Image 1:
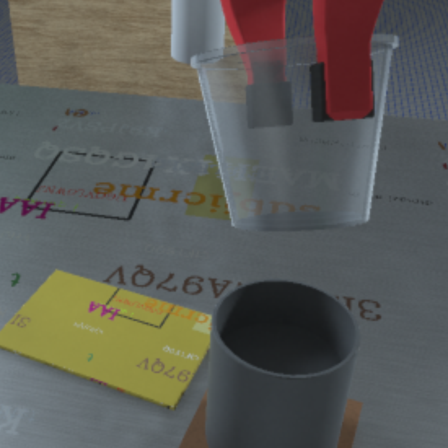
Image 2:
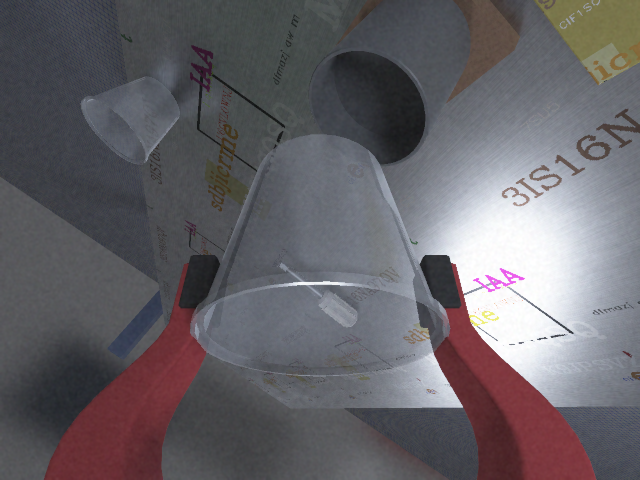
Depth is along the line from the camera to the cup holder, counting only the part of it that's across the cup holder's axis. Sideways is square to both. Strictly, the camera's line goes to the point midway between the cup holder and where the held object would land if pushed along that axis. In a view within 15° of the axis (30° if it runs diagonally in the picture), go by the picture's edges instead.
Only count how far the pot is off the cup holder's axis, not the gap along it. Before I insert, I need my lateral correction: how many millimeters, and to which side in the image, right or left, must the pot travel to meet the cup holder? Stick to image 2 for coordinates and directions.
2.3 mm, left
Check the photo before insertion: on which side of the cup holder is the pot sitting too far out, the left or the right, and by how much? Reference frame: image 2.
The right, 2.3 mm
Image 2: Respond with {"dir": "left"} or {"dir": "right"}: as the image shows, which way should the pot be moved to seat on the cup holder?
{"dir": "left"}
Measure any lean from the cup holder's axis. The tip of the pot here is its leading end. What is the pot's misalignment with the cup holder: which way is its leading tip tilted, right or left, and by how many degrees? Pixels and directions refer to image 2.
Left, 25.2 degrees
